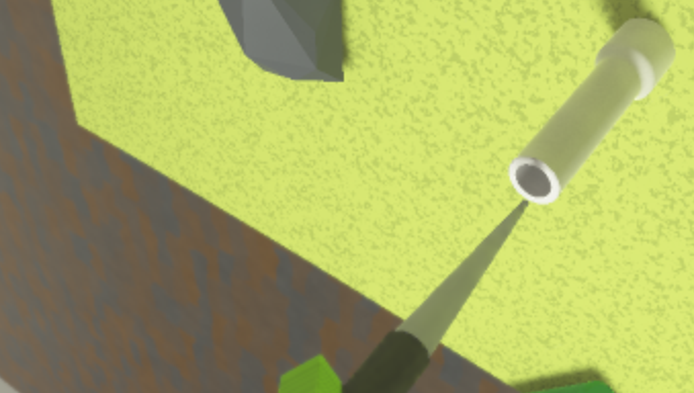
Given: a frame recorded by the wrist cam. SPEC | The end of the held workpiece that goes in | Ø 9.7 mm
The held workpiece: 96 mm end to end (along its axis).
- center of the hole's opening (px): (533, 181)
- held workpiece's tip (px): (525, 202)
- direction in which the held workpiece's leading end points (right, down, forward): [0.57, -0.69, 0.44]
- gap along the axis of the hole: 10.6 mm
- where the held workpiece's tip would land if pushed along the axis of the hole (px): (545, 178)

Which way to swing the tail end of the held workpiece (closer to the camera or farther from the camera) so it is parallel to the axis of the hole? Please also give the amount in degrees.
0°

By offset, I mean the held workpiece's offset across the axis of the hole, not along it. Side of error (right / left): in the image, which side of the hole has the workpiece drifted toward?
Right

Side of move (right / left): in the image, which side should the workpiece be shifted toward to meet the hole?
Left

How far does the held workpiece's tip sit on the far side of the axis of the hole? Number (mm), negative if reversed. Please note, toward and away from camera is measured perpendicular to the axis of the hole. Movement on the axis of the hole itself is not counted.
-3.6

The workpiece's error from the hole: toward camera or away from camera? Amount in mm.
Toward camera, 3.6 mm.
